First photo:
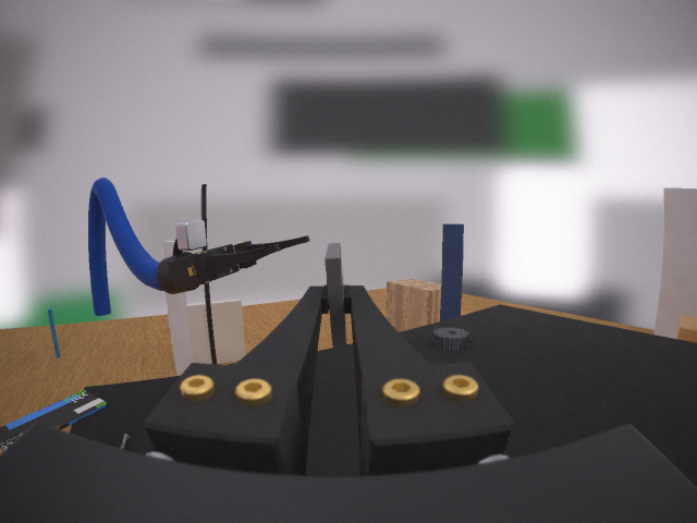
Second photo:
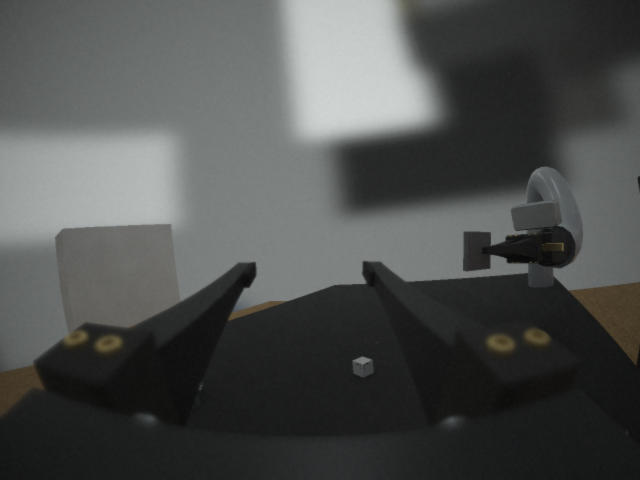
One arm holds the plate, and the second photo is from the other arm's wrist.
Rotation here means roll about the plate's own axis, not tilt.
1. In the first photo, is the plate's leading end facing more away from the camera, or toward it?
away

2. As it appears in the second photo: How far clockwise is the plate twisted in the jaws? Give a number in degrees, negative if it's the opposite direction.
4

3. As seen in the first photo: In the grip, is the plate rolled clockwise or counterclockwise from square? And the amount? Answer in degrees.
4° counterclockwise
